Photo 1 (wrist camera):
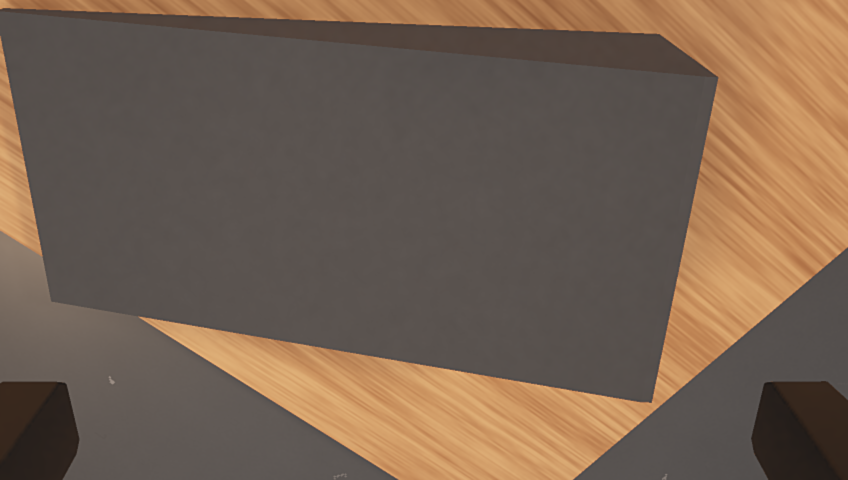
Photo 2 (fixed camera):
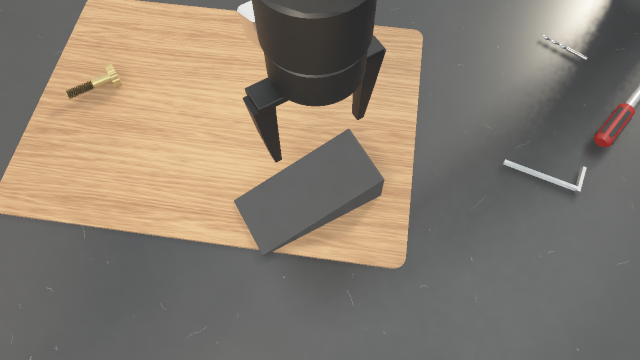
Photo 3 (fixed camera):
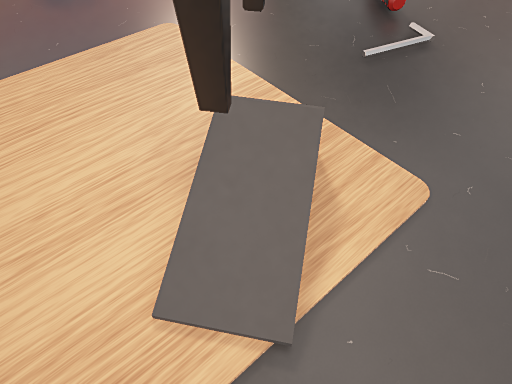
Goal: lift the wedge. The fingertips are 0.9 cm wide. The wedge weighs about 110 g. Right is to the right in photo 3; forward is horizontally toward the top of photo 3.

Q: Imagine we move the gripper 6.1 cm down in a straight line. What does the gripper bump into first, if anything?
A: The wedge
